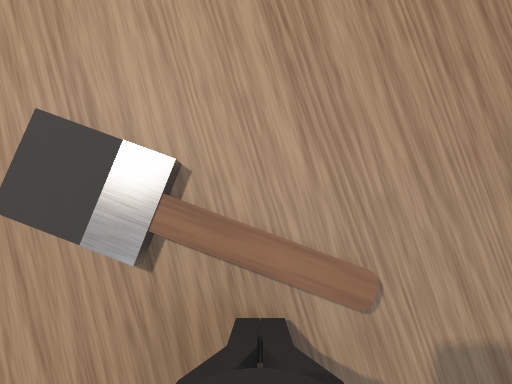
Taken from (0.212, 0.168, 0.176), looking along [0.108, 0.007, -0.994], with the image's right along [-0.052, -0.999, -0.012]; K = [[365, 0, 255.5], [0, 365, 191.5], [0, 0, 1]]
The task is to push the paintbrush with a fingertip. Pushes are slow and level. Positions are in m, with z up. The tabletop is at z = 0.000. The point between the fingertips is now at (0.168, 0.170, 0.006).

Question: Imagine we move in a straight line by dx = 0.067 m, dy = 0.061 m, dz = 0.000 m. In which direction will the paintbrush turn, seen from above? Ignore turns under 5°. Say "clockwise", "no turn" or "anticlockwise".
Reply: no turn

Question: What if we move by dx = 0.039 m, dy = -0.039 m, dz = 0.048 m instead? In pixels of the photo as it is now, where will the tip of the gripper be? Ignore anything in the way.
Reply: (371, 240)
